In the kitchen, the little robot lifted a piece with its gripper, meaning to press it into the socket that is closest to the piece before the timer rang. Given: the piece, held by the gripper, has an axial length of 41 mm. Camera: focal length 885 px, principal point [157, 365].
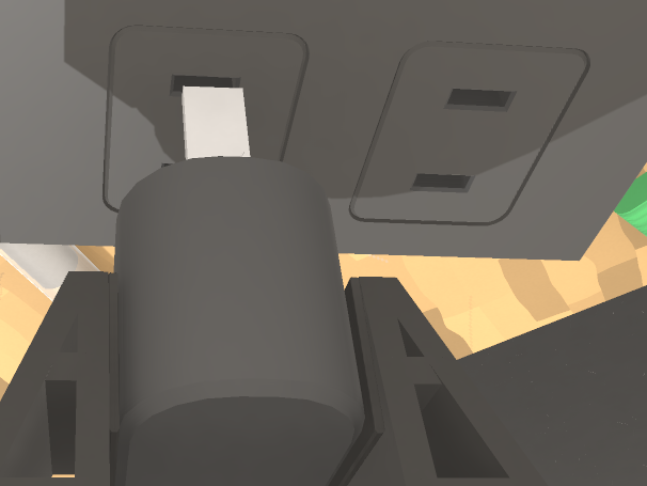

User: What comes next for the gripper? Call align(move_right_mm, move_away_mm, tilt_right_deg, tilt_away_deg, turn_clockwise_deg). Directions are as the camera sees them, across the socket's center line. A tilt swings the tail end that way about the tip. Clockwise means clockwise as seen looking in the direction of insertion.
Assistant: align(-0.7, 3.1, 1, -6, 1)
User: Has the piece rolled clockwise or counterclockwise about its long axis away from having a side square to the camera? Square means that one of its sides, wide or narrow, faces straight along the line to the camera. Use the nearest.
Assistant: clockwise
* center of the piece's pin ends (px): [204, 134]
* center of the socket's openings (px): [198, 132]
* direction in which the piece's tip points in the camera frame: [-0.03, -0.86, 0.50]
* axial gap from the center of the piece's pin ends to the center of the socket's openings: 4.2 mm
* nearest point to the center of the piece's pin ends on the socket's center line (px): [200, 155]
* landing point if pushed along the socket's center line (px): [202, 110]
